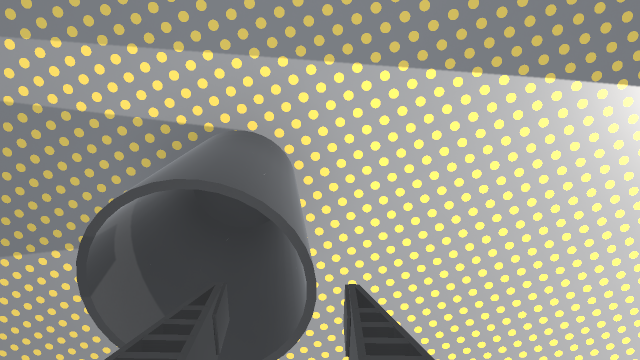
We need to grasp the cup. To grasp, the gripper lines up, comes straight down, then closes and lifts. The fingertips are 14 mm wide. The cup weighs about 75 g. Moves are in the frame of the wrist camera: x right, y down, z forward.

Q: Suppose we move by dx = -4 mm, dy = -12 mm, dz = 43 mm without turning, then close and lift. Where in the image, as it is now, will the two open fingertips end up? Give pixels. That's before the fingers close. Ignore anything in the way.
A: (239, 243) and (328, 244)

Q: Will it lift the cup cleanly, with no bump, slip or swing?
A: Yes

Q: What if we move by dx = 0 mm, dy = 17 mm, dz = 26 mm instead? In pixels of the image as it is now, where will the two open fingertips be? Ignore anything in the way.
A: (242, 330) and (340, 331)

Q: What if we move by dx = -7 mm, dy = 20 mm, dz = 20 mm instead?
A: (218, 342) and (320, 344)

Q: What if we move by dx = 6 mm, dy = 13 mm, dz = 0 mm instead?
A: (248, 344) and (363, 346)

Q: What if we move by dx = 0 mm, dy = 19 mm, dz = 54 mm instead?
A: (253, 313) and (337, 314)

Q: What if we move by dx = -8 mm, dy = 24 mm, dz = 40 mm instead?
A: (227, 335) and (318, 336)

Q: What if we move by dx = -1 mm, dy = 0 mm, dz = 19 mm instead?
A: (237, 288) and (339, 289)
